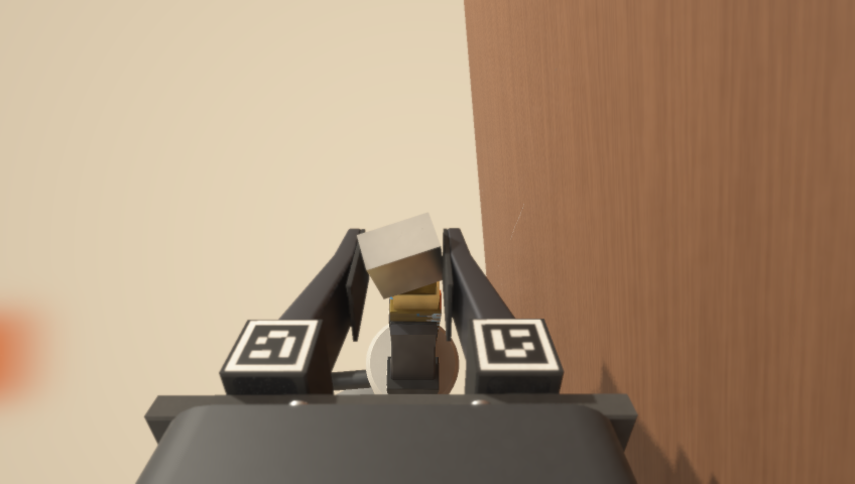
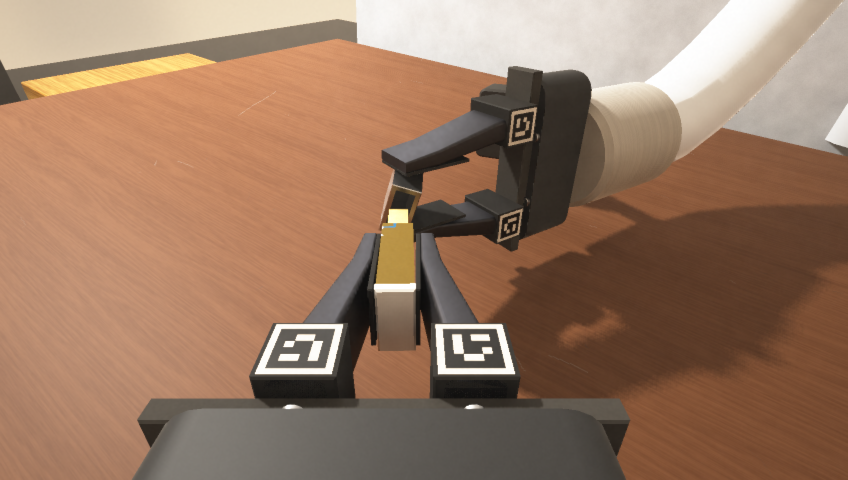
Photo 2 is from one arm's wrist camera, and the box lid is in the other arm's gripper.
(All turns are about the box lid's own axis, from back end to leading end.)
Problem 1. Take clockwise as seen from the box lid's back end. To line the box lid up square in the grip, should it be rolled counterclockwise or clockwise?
Clockwise
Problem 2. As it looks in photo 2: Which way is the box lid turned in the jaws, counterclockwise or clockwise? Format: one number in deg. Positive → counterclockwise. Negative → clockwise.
-17
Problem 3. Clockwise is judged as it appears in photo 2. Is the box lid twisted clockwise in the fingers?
Yes
